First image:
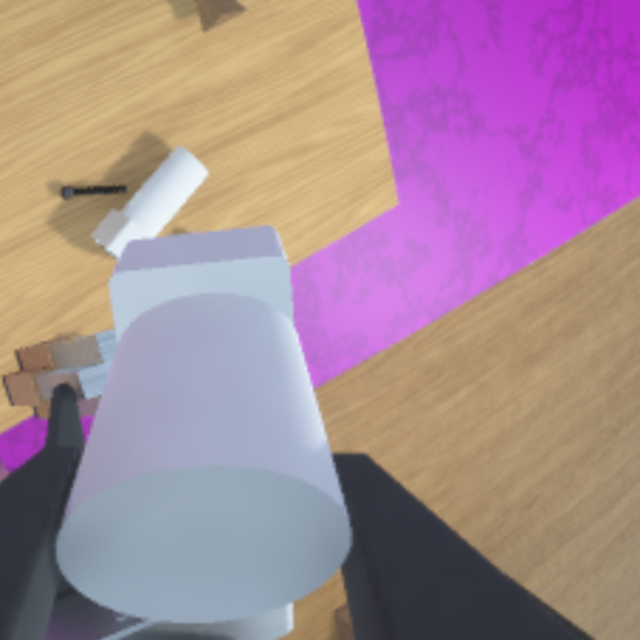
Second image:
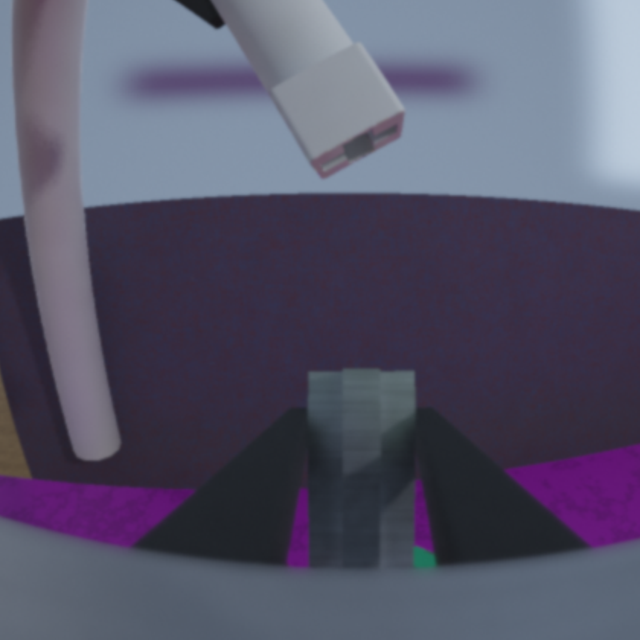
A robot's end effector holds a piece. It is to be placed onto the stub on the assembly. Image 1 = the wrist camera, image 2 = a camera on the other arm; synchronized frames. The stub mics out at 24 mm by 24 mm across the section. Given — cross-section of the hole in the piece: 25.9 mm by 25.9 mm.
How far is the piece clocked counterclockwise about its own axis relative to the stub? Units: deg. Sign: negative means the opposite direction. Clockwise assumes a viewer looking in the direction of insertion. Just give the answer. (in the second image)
-8

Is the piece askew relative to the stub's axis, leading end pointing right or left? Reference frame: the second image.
right

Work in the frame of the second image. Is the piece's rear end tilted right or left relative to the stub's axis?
left

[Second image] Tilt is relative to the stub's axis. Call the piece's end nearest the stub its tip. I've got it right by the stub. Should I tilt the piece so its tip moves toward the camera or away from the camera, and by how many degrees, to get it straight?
Tip toward the camera, 17°

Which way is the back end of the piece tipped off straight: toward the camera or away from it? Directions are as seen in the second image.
The back end is tipped toward the camera.

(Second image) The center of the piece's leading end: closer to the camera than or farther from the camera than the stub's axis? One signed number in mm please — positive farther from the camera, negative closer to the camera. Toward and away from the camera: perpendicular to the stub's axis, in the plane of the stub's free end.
11.6

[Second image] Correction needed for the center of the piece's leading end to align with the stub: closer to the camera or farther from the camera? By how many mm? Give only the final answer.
closer, 11.6 mm

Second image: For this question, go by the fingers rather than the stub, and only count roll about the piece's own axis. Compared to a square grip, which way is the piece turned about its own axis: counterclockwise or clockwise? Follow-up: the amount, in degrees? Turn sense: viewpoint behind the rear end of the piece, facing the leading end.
counterclockwise, 7 degrees
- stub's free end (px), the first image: [121, 372]
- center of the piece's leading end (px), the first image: [208, 306]
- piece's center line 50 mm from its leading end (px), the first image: [205, 410]
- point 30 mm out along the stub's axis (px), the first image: [159, 368]
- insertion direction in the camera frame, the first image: [-0.38, 0.12, 0.92]
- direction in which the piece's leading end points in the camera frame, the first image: [0.03, -0.28, 0.96]
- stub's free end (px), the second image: [361, 372]
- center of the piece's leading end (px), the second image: [360, 147]
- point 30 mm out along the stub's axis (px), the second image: [361, 250]
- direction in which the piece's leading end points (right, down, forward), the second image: [0.49, 0.87, 0.09]
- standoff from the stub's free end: 67.4 mm
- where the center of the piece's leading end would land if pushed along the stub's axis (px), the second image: [361, 376]
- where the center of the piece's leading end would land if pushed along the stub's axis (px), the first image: [108, 332]
